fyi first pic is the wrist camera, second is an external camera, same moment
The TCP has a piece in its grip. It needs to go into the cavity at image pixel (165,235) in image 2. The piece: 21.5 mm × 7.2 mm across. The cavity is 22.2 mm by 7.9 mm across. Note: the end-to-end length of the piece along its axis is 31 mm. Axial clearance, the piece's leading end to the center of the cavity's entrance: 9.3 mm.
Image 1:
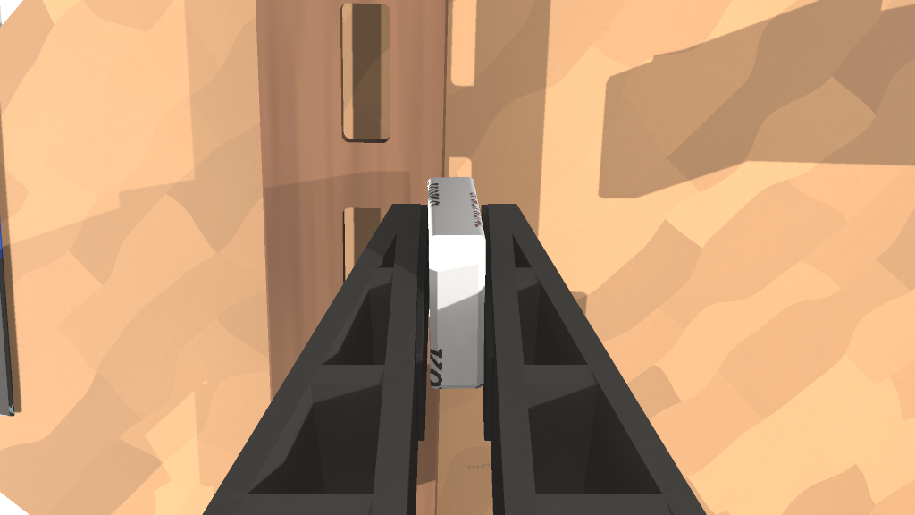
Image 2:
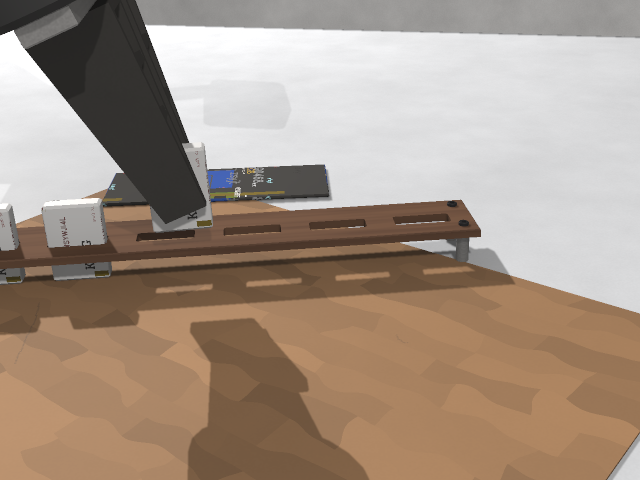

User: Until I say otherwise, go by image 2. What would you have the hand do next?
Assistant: Move the piece 7.0 mm left and 15.1 mm away from the camera. Then slide it straight in.
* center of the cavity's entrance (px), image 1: (366, 270)
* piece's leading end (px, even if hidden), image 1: (450, 241)
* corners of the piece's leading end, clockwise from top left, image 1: (433, 181), (467, 181), (467, 298), (434, 298)
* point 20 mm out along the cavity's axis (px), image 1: (355, 313)
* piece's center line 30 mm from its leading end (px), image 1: (457, 313)
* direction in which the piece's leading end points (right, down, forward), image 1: [-0.03, -0.33, 0.94]
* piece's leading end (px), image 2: (183, 227)
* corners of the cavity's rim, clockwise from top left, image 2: (137, 233), (195, 229), (194, 238), (135, 241)
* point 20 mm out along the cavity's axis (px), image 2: (160, 187)
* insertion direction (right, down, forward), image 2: [0.03, 0.90, 0.43]
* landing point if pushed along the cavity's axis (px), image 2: (186, 250)
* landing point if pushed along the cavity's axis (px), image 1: (450, 224)
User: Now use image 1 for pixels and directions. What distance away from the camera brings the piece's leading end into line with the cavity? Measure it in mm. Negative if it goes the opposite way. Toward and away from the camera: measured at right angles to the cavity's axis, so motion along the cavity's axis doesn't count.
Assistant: 10.1
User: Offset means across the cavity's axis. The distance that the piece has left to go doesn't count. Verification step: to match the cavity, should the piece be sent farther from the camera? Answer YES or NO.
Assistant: YES
